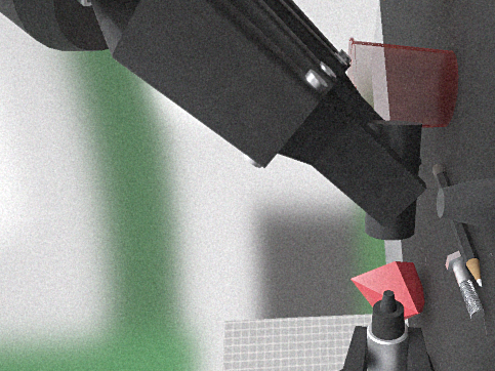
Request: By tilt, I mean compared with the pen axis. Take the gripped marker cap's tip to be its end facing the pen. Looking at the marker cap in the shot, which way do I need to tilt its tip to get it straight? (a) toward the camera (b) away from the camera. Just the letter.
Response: b

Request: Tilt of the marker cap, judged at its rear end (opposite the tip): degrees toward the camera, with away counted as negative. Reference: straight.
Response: -7.6°
